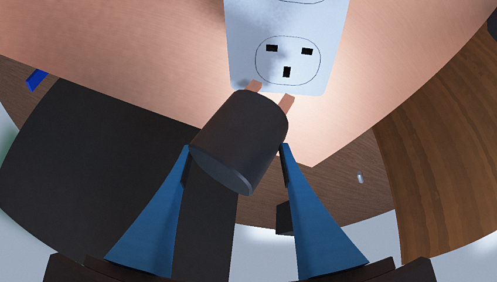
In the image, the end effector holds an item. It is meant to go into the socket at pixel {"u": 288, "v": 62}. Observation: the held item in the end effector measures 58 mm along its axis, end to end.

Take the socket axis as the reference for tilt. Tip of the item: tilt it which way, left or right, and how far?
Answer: 27° to the left
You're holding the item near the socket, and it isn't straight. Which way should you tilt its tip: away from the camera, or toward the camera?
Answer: away
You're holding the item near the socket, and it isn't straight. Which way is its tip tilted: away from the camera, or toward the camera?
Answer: toward
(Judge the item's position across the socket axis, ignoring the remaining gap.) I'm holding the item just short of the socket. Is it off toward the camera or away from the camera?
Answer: It's off away from the camera.
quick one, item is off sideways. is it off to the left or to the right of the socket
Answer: to the left
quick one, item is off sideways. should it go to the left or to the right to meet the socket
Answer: to the right
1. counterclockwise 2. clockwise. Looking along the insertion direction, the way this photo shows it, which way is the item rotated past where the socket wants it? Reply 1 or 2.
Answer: 2
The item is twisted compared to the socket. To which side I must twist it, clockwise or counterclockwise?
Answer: Counterclockwise
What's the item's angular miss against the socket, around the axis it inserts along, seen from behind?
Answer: 3 degrees clockwise
